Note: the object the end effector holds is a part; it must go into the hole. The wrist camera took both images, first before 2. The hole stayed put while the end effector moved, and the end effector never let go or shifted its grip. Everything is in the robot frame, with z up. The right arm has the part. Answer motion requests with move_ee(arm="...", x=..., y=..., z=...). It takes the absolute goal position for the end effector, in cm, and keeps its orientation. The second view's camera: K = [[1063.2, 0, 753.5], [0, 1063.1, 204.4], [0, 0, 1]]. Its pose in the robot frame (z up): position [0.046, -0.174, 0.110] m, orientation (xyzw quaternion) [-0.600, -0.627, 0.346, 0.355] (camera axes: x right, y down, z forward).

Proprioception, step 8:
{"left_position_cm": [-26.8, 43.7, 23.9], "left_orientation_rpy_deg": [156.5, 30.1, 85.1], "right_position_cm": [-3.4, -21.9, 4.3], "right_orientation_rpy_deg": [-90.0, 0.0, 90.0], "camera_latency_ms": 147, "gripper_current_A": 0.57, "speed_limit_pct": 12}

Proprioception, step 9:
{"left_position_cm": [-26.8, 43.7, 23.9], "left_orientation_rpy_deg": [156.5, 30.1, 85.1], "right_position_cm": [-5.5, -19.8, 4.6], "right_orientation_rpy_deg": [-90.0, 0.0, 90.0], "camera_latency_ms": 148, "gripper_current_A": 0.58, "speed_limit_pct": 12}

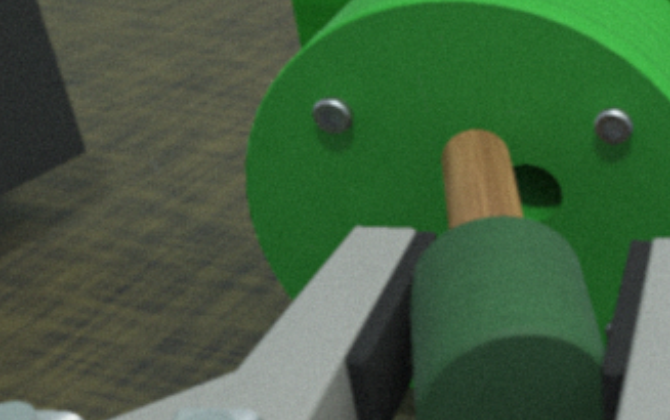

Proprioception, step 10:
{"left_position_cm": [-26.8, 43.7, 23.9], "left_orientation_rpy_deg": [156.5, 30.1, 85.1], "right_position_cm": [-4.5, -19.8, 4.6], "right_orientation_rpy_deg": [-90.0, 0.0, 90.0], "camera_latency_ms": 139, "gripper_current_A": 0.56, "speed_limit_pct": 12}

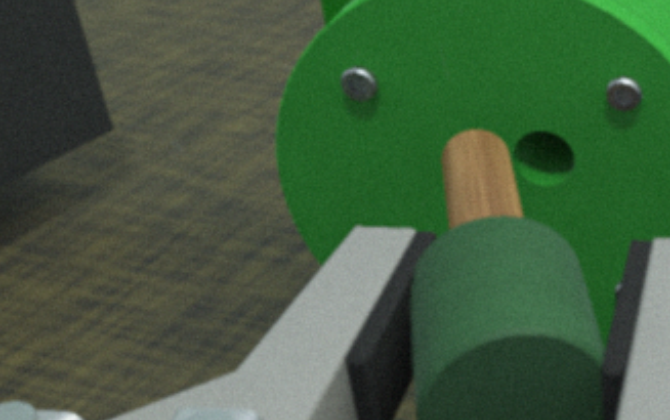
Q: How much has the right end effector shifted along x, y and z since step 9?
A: [1.0, 0.0, 0.0]
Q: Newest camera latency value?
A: 139 ms
